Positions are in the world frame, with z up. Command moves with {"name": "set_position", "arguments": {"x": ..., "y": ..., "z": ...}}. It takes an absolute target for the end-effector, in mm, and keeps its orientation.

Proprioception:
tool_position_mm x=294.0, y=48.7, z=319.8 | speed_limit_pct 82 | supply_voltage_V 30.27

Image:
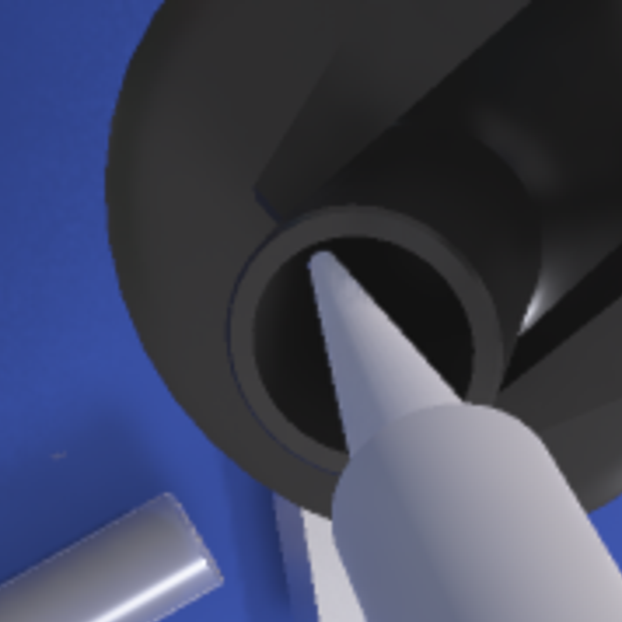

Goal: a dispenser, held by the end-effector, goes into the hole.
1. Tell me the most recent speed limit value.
82%
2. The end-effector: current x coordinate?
294.0
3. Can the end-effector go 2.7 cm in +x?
{"name": "set_position", "arguments": {"x": 321.0, "y": 48.7, "z": 319.8}}
